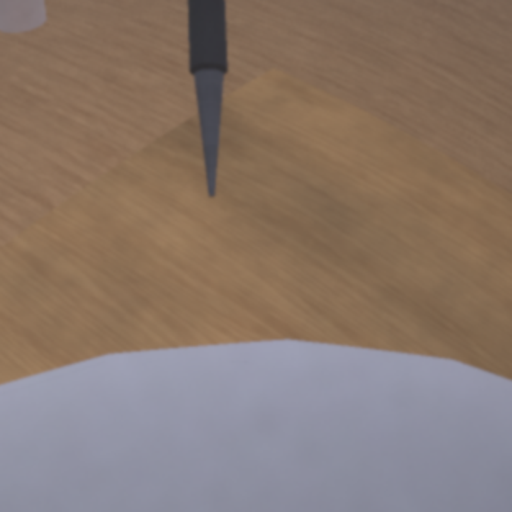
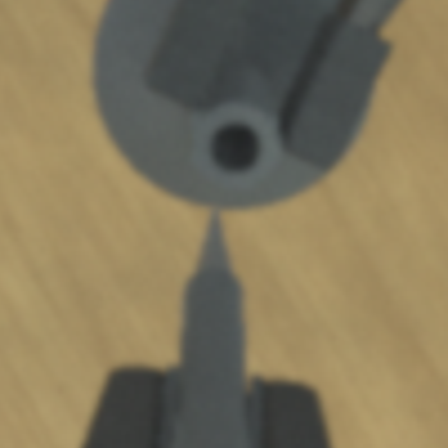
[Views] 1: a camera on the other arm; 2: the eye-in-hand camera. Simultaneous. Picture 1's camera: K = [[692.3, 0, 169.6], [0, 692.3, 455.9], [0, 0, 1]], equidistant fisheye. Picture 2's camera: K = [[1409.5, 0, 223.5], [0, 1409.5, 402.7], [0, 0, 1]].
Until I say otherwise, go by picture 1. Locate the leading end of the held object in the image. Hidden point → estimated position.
[211, 196]

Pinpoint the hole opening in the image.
[192, 385]

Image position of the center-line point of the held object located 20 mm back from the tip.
[209, 96]

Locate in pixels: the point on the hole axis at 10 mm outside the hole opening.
[192, 329]

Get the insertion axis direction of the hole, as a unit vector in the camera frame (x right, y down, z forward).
[0.00, 0.99, 0.14]

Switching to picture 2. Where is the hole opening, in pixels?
[235, 148]

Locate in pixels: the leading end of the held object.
[215, 214]

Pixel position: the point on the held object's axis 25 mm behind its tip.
[213, 293]

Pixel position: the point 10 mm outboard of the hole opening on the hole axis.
[235, 168]

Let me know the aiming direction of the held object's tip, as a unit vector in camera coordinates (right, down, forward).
[0.00, -0.49, 0.87]

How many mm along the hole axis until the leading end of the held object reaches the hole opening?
35 mm

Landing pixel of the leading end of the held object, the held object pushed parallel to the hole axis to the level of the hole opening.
[216, 136]

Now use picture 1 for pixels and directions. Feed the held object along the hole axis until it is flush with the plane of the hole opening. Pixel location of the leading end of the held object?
[211, 385]

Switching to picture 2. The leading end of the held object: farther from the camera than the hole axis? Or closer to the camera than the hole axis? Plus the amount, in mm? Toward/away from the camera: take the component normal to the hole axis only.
2 mm closer

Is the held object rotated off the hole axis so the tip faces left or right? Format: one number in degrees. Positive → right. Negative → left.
0

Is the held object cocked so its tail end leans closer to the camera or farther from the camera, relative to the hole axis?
farther
